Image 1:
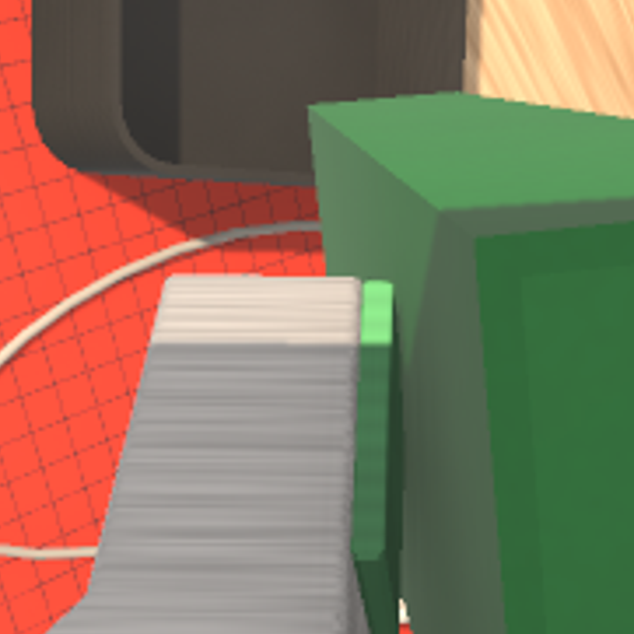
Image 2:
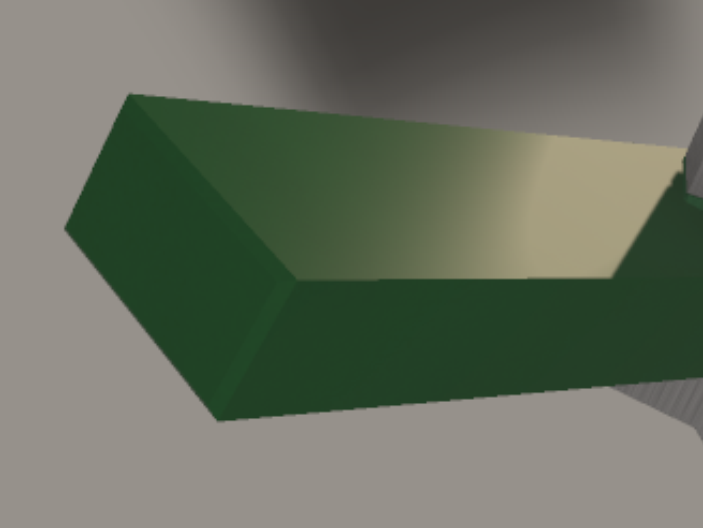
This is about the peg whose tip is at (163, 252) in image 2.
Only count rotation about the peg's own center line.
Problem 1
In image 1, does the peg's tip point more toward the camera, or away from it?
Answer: away

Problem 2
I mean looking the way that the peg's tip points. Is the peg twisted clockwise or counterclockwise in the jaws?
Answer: counterclockwise

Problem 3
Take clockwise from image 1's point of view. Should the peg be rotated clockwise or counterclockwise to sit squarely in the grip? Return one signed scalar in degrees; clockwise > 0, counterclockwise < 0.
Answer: 5
